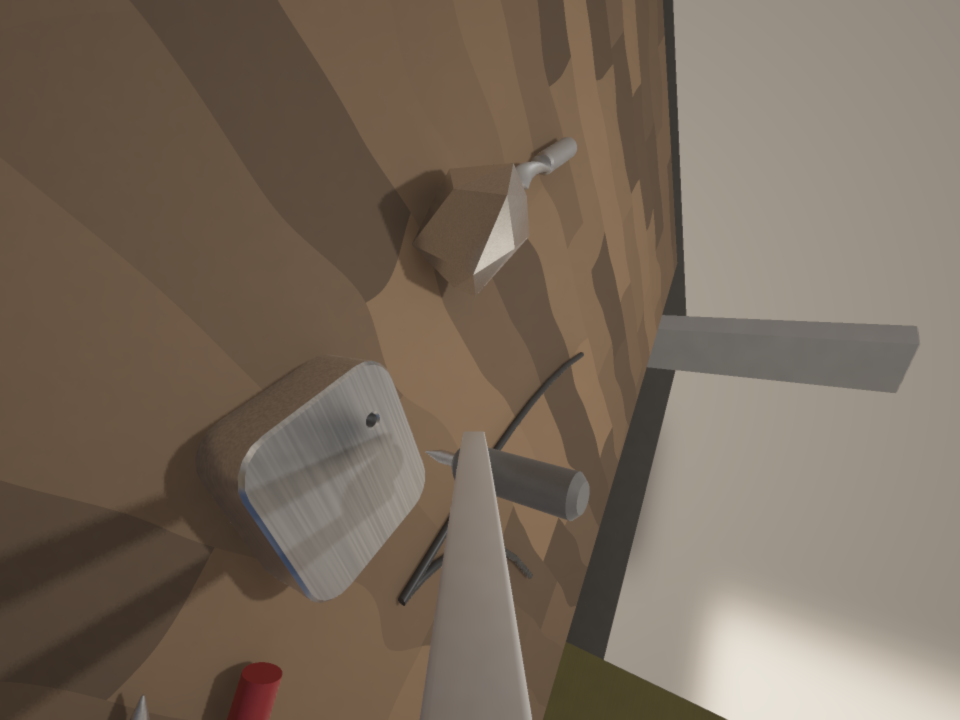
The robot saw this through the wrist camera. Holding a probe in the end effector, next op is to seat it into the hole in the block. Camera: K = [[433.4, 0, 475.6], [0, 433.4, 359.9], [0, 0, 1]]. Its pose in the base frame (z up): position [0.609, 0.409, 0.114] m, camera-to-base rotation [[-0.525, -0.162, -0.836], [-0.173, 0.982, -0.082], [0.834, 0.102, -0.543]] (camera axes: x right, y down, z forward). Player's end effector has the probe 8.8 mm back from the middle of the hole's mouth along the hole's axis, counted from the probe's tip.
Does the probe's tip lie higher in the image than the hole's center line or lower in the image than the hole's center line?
lower
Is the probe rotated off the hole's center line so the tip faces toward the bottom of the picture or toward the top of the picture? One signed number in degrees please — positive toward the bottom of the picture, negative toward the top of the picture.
-1
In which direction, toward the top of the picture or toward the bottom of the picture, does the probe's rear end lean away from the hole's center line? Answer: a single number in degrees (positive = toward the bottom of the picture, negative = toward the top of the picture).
1
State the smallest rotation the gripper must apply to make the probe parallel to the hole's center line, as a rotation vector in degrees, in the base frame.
[0, -2, 0]
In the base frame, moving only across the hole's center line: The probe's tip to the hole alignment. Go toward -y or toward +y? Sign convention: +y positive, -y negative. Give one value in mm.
-8
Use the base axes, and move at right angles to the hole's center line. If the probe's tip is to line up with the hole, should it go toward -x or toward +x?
+x
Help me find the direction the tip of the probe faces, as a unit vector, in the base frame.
[-0.03, -0.01, -1.00]
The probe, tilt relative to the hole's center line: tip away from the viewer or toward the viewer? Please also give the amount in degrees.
away, 2°
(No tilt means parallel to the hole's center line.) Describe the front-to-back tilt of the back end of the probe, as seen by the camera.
Leaning toward the camera
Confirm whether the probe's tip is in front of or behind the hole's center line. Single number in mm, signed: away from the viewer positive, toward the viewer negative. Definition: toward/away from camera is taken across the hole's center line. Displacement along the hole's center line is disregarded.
18
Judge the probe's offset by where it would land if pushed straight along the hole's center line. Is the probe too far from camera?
Yes
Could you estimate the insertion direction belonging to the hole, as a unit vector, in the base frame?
[0.00, 0.00, -1.00]
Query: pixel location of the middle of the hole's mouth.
(372, 420)
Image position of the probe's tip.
(426, 451)
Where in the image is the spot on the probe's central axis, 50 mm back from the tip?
(575, 496)
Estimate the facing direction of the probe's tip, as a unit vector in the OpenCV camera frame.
[-0.81, -0.10, 0.57]
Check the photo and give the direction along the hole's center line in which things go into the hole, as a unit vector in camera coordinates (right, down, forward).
[-0.83, -0.10, 0.54]
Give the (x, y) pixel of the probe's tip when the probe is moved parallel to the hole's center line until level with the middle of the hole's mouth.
(405, 445)
